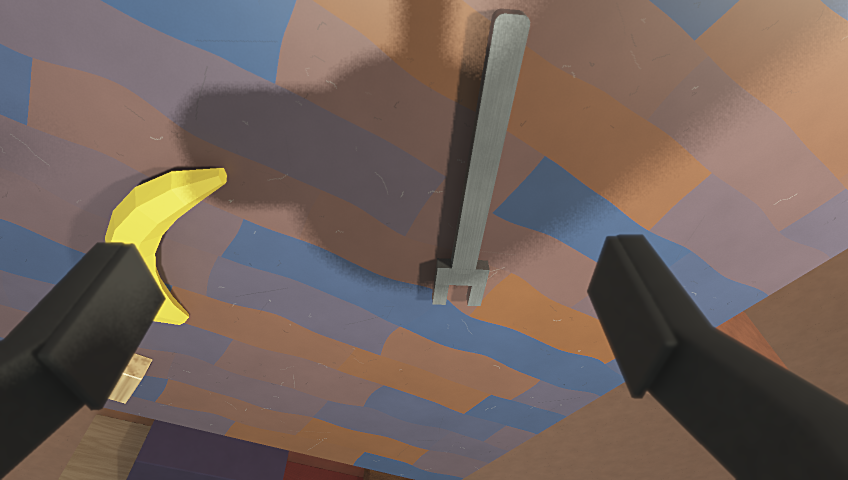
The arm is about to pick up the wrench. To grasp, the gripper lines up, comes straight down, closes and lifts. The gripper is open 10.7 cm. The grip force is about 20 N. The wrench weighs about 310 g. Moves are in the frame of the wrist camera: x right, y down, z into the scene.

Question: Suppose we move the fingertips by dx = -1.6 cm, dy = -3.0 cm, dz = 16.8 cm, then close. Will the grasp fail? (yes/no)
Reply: yes

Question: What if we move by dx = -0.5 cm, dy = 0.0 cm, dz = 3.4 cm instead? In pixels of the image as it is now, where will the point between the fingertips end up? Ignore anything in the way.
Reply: (371, 261)

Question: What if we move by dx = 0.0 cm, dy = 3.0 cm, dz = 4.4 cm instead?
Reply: (390, 346)

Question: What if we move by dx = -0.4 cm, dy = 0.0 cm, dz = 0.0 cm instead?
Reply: (361, 267)

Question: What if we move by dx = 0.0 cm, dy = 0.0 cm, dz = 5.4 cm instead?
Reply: (392, 258)
